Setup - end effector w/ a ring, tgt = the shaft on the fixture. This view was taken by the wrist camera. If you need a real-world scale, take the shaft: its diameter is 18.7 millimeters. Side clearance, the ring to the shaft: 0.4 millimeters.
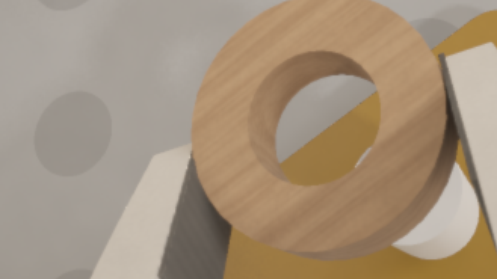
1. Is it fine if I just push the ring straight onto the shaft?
Not yet. Swing the ring's tail end 2° right, pivoting on its leading end. Shift the ring 7.4 mm right and 5.5 mm toward the bottom of the picture. Then slide it straight on.
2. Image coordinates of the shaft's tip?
[405, 188]
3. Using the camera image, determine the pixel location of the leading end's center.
[335, 136]
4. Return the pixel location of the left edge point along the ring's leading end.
[223, 144]
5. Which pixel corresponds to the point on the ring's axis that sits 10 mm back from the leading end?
[314, 118]
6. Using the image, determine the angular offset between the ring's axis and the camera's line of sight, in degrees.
23°
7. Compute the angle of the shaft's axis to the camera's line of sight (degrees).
14°
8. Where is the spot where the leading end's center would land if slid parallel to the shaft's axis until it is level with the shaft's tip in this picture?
[361, 157]
